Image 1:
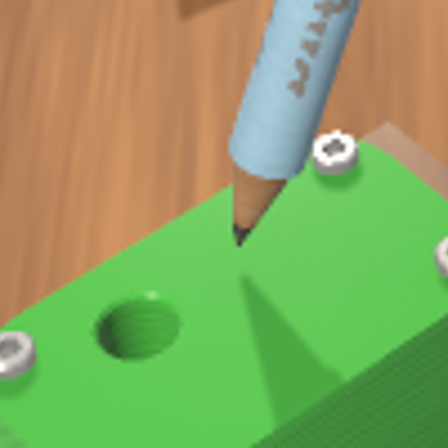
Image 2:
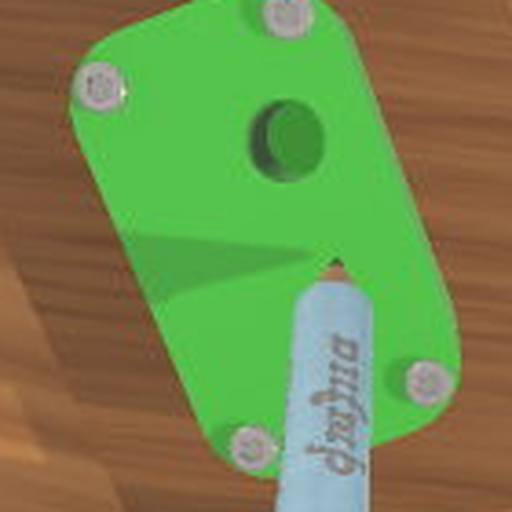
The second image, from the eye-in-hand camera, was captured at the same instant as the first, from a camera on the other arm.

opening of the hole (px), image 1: (138, 326)
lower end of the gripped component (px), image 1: (237, 243)
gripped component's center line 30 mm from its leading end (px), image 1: (302, 47)
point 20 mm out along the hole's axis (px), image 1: (113, 208)
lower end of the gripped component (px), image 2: (337, 261)
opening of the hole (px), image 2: (284, 143)
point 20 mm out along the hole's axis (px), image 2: (269, 148)
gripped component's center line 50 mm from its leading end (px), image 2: (323, 488)
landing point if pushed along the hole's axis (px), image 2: (337, 259)
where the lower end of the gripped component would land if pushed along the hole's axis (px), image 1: (240, 255)

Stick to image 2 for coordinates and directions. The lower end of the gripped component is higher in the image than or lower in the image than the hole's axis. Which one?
lower

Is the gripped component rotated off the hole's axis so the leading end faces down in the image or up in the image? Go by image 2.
up

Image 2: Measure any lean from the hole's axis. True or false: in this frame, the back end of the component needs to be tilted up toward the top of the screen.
True

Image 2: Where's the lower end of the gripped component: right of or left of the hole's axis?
right

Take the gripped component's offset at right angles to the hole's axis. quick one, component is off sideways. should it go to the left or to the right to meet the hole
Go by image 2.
to the left
